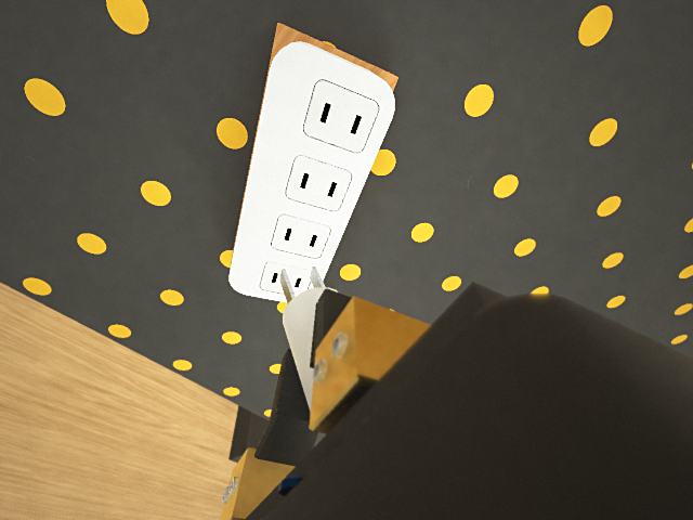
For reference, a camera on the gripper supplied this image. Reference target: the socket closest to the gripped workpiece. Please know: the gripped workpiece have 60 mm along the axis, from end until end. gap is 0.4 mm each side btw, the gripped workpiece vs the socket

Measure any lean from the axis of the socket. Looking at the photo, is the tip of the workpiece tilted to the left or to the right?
To the left.
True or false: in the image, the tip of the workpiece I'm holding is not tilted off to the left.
False
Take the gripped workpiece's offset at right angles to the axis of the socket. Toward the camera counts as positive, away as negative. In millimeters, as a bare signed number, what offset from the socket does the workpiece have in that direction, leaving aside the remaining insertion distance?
2.4
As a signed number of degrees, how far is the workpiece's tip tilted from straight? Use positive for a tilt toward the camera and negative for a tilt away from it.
+4°
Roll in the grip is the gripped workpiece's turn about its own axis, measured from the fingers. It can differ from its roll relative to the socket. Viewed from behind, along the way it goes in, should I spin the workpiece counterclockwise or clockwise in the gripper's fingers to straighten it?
clockwise
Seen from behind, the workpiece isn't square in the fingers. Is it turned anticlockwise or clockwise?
anticlockwise
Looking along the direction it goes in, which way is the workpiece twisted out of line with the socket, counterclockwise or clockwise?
It's twisted 7° counterclockwise out of line.
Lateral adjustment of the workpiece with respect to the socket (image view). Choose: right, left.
Right
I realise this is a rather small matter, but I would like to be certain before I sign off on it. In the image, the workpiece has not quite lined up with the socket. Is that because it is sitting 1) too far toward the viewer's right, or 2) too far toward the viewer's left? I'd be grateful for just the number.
2
